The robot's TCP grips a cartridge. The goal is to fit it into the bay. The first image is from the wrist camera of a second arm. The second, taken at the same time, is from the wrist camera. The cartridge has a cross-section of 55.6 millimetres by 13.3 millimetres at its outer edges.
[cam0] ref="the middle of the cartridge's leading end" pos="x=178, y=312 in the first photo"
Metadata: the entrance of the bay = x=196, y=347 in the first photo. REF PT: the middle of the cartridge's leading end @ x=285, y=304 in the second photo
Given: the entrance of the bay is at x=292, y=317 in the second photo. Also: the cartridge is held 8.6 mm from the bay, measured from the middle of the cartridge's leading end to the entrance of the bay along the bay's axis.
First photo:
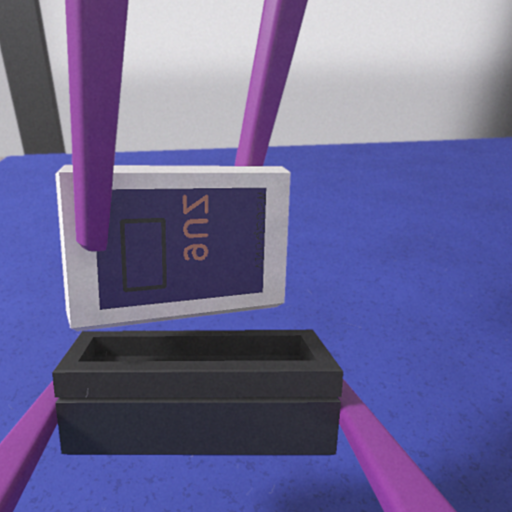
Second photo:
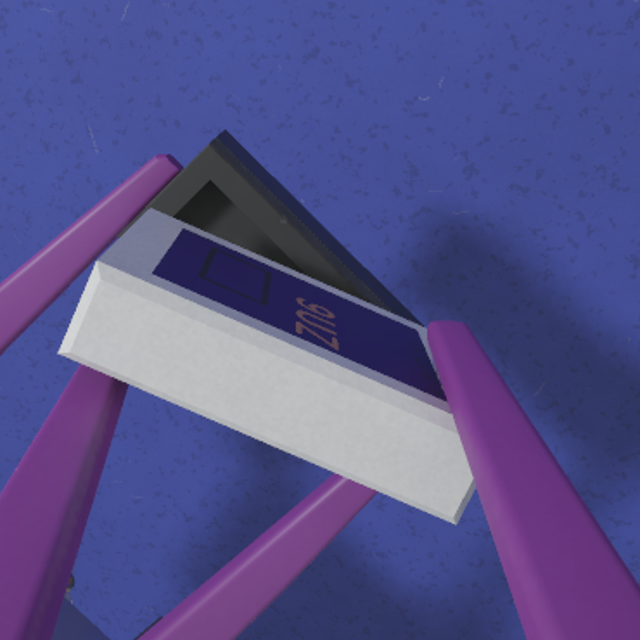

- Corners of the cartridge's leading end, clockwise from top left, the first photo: x=73, y=318, x=257, y=297, x=276, y=307, x=77, y=331
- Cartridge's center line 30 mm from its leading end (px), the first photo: x=176, y=196
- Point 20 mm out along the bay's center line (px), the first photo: x=195, y=273
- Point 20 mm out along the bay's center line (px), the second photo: x=287, y=362
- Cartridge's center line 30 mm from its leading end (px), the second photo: x=280, y=377
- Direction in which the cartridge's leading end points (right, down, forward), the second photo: [0.03, -0.13, 0.99]
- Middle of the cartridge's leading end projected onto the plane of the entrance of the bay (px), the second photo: x=287, y=289
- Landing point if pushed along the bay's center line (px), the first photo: x=179, y=342
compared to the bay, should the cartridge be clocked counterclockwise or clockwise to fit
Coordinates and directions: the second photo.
clockwise
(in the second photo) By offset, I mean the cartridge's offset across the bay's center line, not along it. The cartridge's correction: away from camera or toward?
Away from the camera.
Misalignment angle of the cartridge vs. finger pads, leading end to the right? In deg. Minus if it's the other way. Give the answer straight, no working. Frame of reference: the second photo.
+1
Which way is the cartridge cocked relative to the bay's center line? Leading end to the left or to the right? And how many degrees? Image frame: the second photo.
Left, 2°
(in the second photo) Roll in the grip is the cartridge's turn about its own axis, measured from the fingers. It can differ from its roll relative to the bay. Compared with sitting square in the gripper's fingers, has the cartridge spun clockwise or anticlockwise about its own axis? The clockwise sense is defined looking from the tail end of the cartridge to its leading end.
Clockwise
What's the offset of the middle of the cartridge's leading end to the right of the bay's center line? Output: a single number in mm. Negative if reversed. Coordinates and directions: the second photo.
-2
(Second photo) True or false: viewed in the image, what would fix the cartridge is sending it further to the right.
True
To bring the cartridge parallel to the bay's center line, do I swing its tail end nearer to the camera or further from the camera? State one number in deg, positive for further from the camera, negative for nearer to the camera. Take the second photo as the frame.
+1
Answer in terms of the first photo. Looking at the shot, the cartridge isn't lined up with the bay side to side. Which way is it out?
Left
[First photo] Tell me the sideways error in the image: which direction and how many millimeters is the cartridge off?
Left, 4 mm
